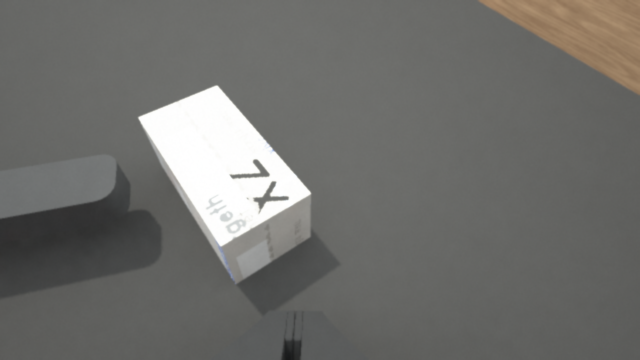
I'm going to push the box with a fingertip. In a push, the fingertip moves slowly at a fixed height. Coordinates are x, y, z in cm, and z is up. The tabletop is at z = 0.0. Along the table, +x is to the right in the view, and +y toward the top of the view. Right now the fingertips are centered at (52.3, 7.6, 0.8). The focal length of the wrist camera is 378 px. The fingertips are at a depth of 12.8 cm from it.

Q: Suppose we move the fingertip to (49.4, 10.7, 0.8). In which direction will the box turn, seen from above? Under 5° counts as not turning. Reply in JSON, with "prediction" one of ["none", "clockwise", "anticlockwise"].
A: {"prediction": "clockwise"}

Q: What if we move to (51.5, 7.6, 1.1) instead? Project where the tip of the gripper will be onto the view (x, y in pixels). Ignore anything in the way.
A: (270, 326)

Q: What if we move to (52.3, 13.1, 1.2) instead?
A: (300, 190)

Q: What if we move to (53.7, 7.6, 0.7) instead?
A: (334, 329)
